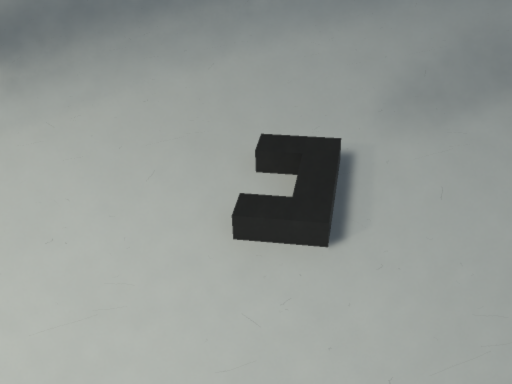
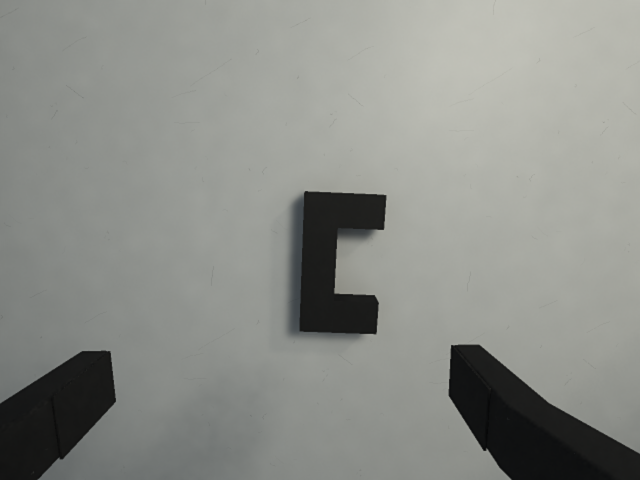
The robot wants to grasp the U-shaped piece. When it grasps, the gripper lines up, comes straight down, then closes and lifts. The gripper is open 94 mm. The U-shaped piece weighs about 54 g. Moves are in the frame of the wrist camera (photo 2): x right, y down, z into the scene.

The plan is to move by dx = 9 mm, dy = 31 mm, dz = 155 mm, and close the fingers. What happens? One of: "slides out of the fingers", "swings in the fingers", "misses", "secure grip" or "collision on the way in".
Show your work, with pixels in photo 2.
Open fingertips: [253, 334] and [382, 332]
Their height above the table: 4 mm
Way in: clear.
The fingers overlap it by 12 mm from their tips.
They meet a corner or a slope.
That's too steep for friction to hold.
Answer: slides out of the fingers

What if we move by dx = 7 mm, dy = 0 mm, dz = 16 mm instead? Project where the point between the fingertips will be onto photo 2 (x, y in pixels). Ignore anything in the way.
[310, 354]

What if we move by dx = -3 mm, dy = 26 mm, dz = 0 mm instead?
[271, 467]

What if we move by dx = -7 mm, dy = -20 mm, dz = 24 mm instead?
[269, 288]

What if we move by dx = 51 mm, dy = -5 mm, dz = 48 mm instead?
[417, 318]
